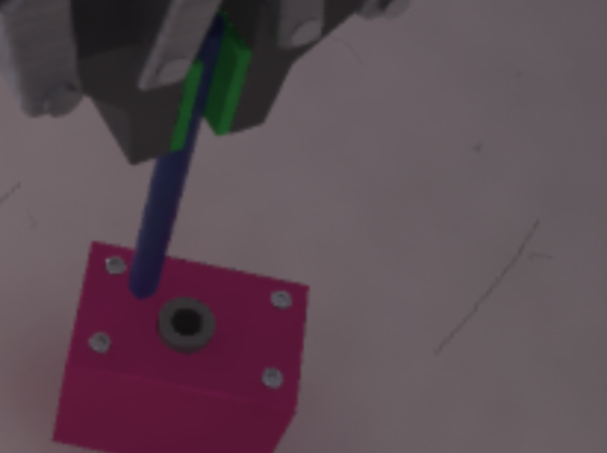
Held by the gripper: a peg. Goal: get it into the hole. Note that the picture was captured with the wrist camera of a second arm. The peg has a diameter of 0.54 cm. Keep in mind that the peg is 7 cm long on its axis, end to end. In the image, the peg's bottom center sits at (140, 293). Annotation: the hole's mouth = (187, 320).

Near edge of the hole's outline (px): (183, 334)
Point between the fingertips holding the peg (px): (175, 106)
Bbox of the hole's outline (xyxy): [171, 307, 202, 334]
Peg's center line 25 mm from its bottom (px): (160, 213)
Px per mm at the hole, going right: 5.4
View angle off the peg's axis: 32 degrees
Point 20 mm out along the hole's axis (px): (206, 263)
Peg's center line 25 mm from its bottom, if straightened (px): (160, 213)
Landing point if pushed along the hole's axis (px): (132, 322)
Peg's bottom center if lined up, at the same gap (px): (196, 292)
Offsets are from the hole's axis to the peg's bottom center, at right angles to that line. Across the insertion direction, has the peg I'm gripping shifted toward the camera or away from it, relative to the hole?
It has shifted toward the camera.
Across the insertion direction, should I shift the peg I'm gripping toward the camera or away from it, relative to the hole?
I should shift it away from the camera.
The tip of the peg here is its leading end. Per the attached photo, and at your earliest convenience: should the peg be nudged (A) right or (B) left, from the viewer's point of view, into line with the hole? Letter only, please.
A
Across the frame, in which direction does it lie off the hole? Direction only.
left
